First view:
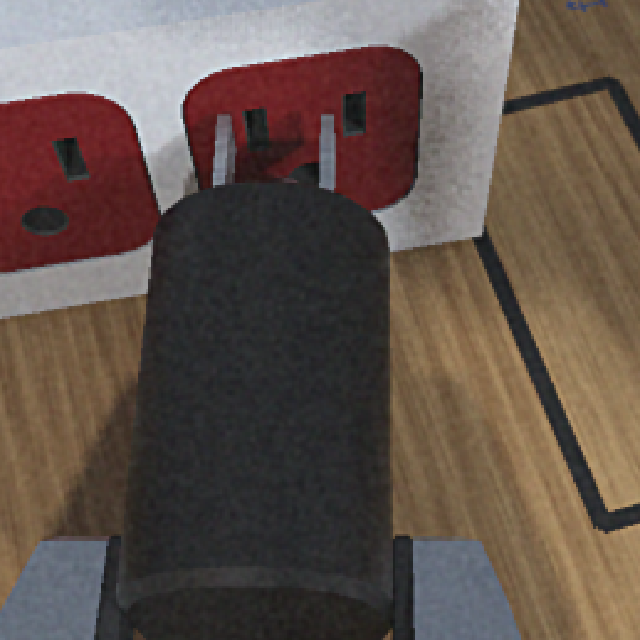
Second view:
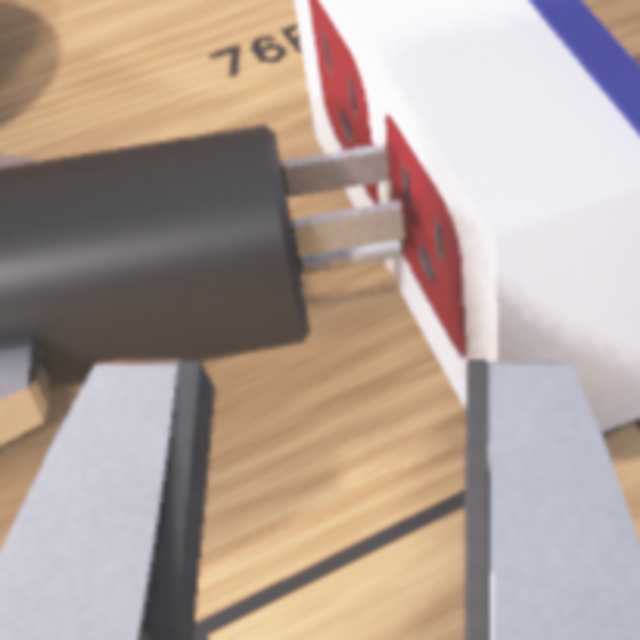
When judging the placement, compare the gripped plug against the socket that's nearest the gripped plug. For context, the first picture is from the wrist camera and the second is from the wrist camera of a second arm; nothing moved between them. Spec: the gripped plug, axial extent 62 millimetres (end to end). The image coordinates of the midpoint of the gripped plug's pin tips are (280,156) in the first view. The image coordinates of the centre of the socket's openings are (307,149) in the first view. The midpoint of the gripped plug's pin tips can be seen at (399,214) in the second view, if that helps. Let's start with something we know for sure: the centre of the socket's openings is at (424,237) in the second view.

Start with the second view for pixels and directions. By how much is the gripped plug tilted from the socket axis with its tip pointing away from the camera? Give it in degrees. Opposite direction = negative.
-8
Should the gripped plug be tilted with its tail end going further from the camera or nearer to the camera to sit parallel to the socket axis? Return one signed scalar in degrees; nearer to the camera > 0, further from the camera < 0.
8
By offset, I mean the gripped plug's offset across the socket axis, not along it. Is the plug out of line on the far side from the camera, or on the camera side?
On the far side from the camera, 1.0 mm.
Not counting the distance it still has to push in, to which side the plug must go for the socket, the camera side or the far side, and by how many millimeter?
To the camera side, 1.0 mm.
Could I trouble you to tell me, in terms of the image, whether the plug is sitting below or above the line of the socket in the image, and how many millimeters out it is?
Above, 4.4 mm
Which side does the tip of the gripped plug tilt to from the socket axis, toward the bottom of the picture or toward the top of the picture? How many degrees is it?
Down, 8°
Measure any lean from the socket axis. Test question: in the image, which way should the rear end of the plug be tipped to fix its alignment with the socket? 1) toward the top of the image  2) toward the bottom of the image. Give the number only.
2
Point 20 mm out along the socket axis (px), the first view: (336,272)
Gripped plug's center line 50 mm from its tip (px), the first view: (264,517)
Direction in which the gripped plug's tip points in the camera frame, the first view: [0.00, -0.90, 0.43]
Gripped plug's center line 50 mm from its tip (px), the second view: (64,273)
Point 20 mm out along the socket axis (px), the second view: (299,279)
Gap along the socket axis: 2.5 mm
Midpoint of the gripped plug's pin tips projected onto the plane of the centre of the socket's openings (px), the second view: (413,209)
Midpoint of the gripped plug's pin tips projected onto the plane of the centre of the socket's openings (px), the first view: (277,142)
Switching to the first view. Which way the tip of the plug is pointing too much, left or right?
It points too much to the right.
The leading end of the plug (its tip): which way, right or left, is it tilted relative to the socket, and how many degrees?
Right, 12°
